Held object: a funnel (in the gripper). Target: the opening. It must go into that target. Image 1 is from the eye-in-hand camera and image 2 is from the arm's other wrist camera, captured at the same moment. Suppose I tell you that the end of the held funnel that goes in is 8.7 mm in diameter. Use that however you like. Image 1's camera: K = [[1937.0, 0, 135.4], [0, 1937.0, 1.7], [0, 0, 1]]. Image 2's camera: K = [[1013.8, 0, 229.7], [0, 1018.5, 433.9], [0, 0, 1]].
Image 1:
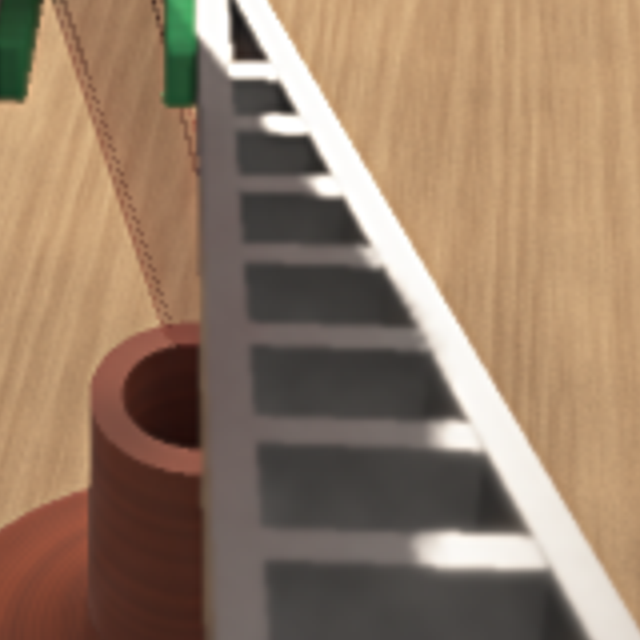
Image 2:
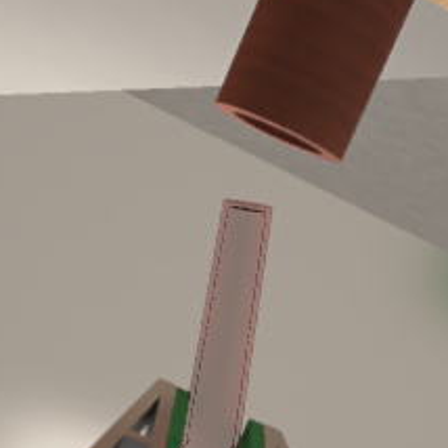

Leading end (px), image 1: (202, 320)
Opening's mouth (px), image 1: (198, 394)
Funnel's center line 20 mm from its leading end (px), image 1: (144, 120)
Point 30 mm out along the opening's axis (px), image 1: (210, 114)
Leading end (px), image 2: (248, 203)
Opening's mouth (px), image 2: (277, 133)
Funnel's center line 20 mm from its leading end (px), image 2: (225, 344)
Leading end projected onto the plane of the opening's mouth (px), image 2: (279, 132)
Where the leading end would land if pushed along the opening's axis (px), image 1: (198, 411)
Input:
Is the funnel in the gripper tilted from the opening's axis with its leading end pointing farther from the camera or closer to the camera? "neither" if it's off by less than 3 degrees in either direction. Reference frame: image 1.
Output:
Closer
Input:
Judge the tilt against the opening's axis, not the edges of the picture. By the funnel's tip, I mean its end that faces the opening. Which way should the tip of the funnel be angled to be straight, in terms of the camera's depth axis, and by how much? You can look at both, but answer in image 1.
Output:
Away from the camera, 5°
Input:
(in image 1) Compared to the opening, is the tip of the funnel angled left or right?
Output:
Right.
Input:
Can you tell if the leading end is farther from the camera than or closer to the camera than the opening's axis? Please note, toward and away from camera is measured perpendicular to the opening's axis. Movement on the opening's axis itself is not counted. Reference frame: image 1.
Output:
Closer
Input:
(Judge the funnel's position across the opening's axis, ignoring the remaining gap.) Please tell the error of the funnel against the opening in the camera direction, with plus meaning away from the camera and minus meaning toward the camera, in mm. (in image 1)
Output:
-2.1 mm
